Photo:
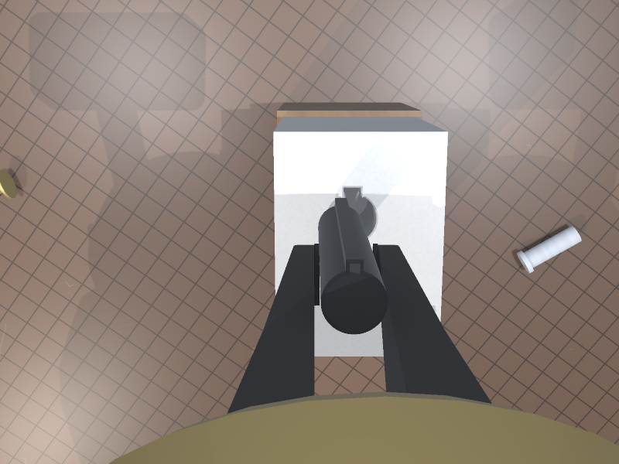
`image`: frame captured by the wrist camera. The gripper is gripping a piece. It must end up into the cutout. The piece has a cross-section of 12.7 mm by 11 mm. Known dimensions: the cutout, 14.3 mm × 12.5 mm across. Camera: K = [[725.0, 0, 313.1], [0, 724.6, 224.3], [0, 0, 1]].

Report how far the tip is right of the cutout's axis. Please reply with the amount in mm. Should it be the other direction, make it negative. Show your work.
Tip at (340, 226), cutout at (352, 218)
Gap along the axis ≈ 7.1 mm
Pushed straight in, it lands at (339, 220)
Its miss has a component of 12.7 px left
Scale that way ≈ 3.93 px/mm
Offset = 12.7 / 3.93 = 3.2 mm
Answer: -3.2

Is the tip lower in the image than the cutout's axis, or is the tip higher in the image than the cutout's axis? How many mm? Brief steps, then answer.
Tip at (340, 226), cutout at (352, 218)
Gap along the axis ≈ 7.1 mm
Pushed straight in, it lands at (339, 220)
Its miss has a component of 2.1 px down in the image
Scale that way ≈ 3.84 px/mm
Offset = 2.1 / 3.84 = 0.5 mm
Answer: Lower, 0.5 mm

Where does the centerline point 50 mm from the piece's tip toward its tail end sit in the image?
(350, 283)

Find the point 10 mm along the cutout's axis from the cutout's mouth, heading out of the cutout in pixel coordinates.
(354, 227)

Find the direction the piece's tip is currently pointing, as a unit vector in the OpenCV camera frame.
[0.00, -0.20, 0.98]

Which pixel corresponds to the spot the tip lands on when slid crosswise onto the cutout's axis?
(353, 224)

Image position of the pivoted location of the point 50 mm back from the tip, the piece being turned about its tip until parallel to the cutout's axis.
(350, 286)
